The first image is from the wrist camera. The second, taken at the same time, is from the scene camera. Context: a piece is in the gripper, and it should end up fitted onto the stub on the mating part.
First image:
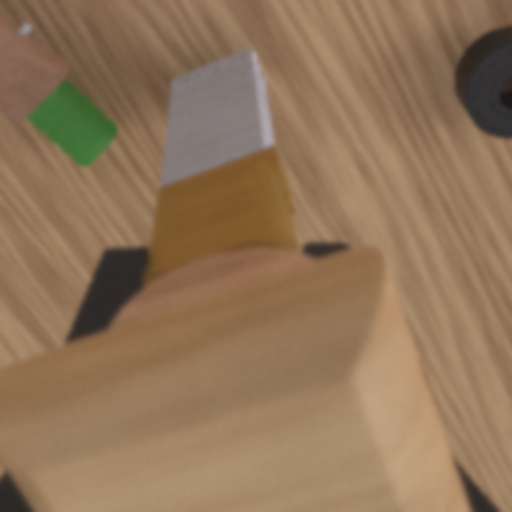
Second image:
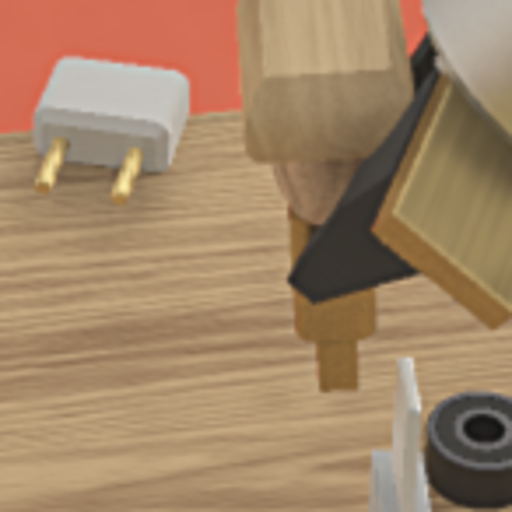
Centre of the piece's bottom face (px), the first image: (223,185)
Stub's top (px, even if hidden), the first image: (222,254)
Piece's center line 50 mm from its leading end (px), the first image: (228,371)
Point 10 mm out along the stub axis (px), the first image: (223,288)
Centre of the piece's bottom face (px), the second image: (336,356)
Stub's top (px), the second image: (409,382)
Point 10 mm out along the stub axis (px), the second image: (412,340)
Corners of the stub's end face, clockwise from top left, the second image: (401,357), (409,357), (417,408), (409,408)
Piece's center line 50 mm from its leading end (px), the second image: (327,130)
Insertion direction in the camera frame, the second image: [-0.01, 0.84, 0.54]
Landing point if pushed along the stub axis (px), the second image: (335,364)
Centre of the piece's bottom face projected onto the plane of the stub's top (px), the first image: (223,180)

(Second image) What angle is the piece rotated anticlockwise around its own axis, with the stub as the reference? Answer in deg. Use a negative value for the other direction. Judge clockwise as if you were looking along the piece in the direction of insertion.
-1

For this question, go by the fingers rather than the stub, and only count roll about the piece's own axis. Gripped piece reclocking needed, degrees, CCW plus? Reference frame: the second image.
-20°

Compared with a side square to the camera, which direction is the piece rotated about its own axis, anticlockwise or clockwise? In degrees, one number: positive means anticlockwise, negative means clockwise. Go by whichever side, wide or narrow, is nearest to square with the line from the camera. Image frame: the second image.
2

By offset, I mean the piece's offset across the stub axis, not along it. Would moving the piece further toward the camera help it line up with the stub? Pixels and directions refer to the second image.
Yes

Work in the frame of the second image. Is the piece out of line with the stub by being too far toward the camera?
No
